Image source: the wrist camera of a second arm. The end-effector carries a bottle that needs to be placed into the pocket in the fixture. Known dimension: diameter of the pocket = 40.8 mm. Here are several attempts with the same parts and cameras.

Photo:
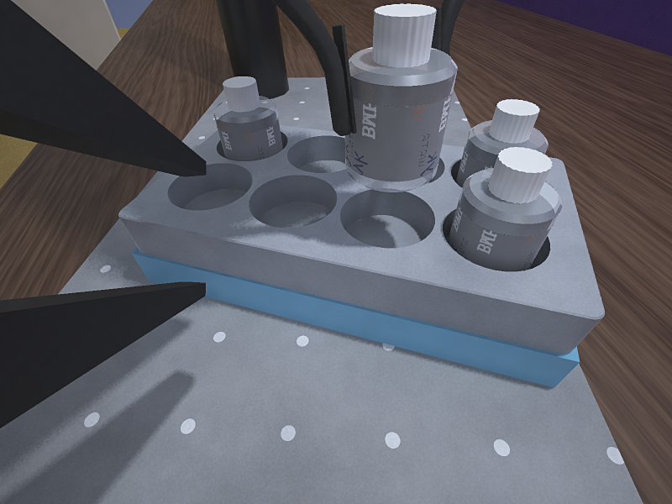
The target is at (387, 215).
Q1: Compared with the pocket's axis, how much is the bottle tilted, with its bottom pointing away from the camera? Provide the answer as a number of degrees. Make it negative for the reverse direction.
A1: 0
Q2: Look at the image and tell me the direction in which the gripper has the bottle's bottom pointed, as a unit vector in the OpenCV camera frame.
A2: [0.03, 0.71, 0.71]

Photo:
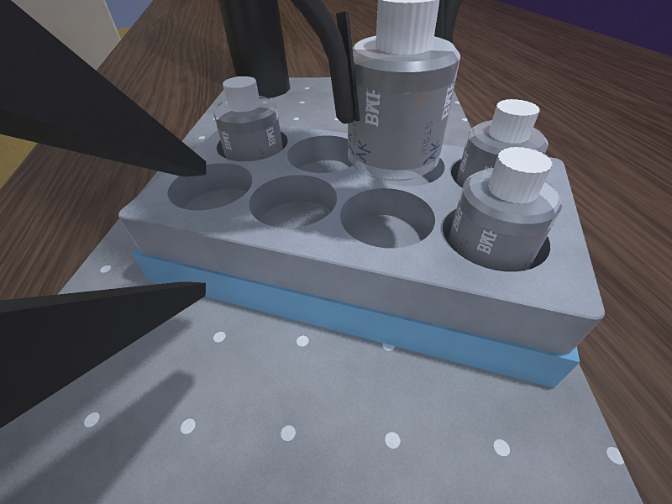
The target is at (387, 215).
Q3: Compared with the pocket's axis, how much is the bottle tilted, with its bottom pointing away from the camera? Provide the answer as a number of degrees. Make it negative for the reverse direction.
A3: 0
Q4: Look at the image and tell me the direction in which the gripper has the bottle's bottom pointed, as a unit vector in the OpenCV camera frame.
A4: [0.03, 0.71, 0.71]

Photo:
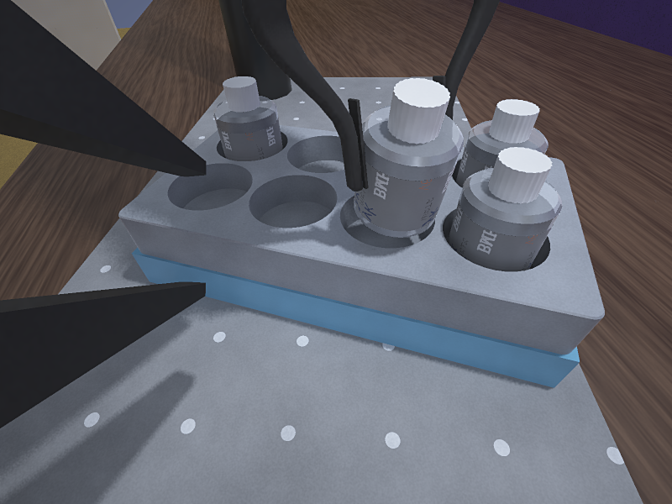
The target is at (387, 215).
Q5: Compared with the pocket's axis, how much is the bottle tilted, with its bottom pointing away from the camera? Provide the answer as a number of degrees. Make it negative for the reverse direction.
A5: +8
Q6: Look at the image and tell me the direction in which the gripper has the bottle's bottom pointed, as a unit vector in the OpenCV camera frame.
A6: [-0.03, 0.60, 0.80]

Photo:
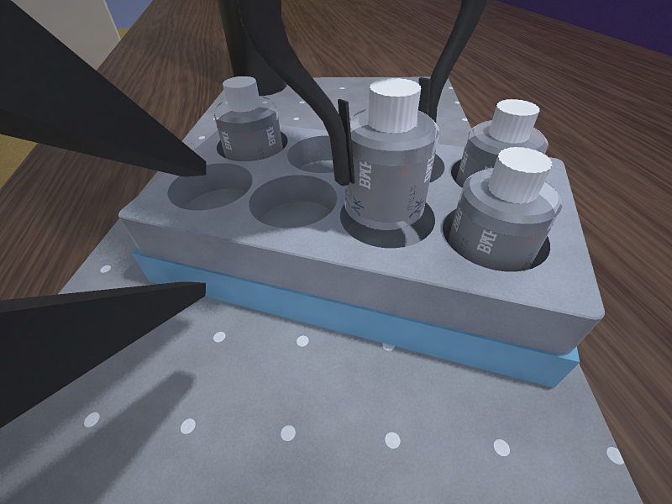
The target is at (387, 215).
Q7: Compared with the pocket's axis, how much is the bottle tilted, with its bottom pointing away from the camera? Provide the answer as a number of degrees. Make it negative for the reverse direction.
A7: 0
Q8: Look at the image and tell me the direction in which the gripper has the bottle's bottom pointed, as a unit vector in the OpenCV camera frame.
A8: [0.02, 0.71, 0.70]

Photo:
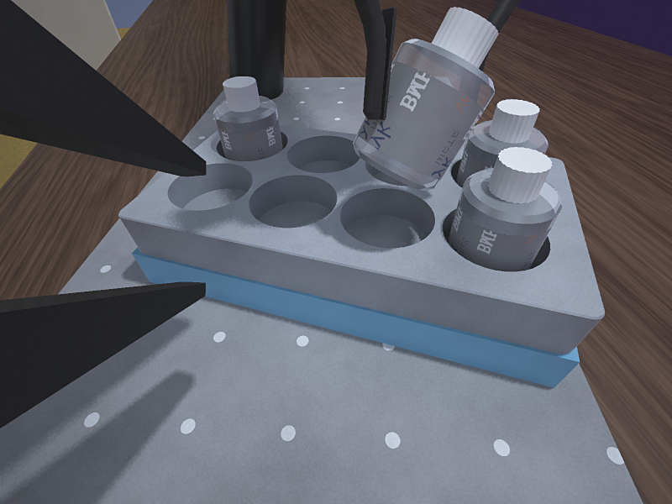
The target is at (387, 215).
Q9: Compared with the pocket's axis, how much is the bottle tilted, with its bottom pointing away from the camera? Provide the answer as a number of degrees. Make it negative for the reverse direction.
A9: -23
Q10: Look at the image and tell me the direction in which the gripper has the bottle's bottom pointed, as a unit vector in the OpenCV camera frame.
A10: [-0.44, 0.80, 0.41]

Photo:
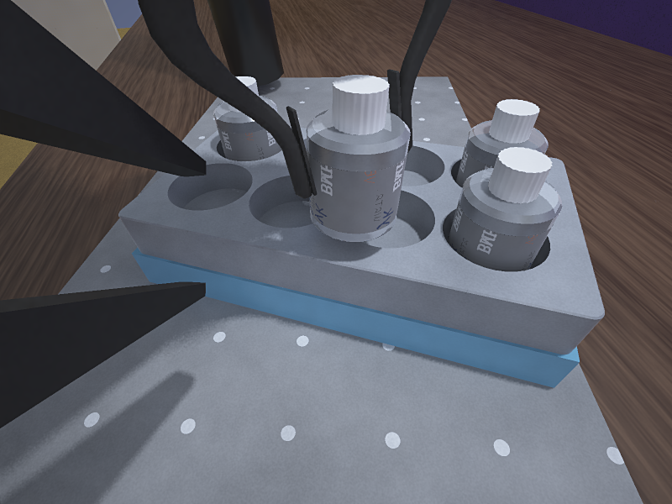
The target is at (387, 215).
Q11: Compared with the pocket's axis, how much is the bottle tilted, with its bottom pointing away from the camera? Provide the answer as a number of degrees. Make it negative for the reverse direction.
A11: -2
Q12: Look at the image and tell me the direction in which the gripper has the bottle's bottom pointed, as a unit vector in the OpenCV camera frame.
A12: [-0.01, 0.72, 0.69]
